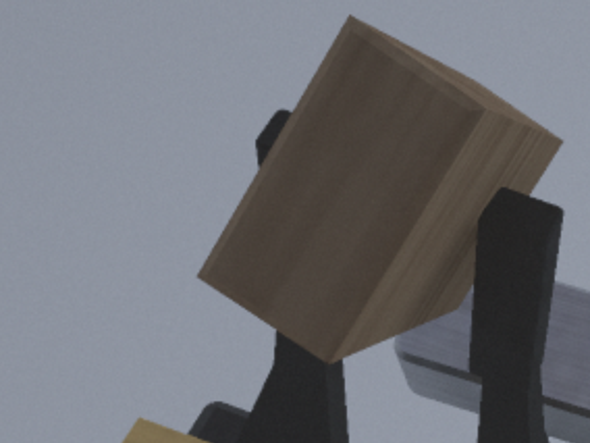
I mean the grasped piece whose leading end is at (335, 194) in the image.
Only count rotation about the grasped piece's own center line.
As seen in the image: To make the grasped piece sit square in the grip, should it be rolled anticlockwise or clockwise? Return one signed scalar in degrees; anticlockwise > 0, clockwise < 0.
15

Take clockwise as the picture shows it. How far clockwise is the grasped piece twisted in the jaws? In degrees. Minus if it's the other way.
15

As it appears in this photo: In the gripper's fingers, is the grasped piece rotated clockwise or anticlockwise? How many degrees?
15° clockwise

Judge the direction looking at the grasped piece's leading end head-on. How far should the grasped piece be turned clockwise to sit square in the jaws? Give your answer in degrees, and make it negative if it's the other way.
-15
